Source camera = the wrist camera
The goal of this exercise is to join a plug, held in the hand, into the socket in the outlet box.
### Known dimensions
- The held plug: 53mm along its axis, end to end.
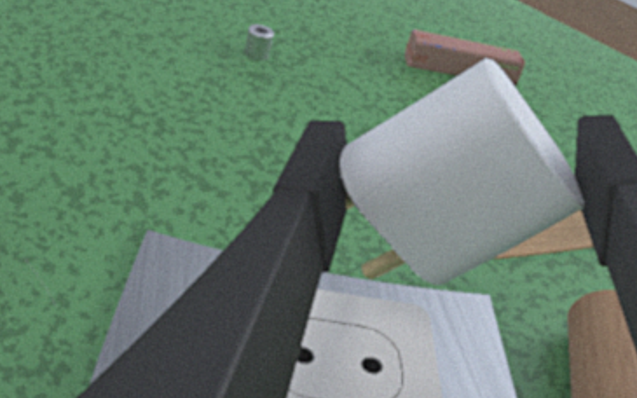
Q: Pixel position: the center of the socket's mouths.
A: (337, 360)

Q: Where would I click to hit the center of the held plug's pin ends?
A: (340, 245)

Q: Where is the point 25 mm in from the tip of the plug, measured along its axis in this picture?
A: (429, 197)

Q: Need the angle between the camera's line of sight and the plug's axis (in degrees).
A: 61°

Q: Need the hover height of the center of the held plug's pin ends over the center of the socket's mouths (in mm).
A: 43.7 mm

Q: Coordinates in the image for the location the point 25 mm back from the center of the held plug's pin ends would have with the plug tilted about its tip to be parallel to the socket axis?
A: (365, 162)

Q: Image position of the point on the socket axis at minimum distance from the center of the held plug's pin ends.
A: (373, 256)

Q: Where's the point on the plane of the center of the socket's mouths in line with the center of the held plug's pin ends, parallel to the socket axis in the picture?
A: (309, 351)

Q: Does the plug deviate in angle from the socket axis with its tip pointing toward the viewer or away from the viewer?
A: toward

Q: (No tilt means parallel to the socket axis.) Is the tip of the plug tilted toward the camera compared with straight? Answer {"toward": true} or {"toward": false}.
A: {"toward": true}

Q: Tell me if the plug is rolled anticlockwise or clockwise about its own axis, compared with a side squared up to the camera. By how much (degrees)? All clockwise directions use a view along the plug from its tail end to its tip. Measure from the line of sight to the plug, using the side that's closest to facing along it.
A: anticlockwise, 26°

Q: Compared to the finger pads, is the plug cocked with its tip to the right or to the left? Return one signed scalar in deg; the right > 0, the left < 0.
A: -57

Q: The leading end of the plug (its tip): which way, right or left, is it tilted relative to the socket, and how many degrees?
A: Left, 38°

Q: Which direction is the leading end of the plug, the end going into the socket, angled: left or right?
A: left

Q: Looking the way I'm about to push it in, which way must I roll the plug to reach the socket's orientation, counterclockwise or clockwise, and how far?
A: Counterclockwise, 11°.

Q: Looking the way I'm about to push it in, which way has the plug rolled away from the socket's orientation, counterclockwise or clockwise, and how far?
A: Clockwise, 11°.

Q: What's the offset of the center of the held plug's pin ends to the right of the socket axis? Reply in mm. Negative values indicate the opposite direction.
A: -8.0

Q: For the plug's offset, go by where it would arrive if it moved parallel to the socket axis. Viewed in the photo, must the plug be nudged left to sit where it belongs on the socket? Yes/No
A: No
